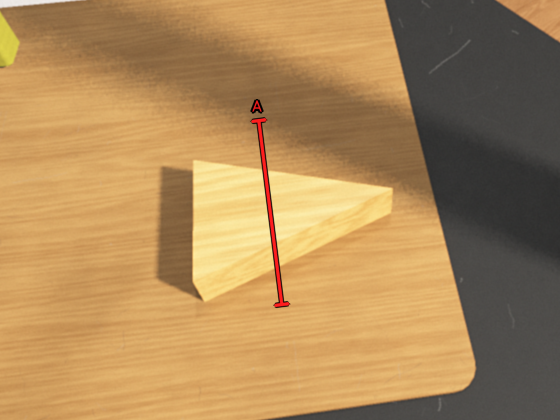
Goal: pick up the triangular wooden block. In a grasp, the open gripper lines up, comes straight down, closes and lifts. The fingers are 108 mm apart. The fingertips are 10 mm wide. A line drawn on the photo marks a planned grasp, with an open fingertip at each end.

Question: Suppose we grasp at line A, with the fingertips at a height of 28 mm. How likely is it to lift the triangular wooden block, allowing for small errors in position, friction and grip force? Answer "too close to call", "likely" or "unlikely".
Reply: unlikely
